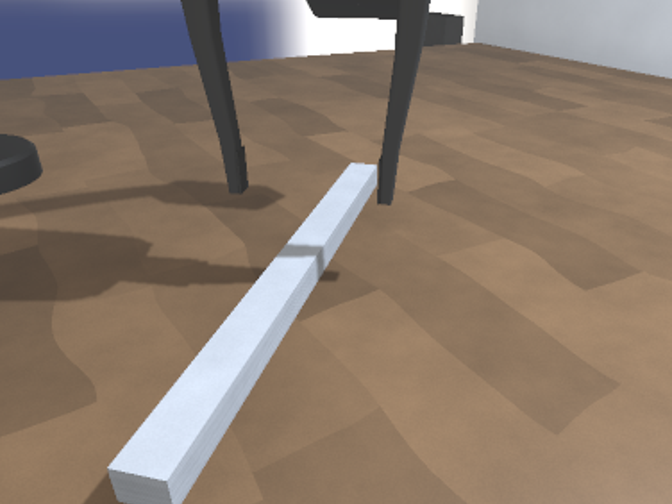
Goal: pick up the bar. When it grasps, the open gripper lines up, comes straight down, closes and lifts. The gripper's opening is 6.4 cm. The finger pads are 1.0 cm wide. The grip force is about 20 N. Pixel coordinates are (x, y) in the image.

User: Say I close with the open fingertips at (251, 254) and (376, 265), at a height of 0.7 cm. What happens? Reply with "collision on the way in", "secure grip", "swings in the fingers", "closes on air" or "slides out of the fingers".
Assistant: secure grip
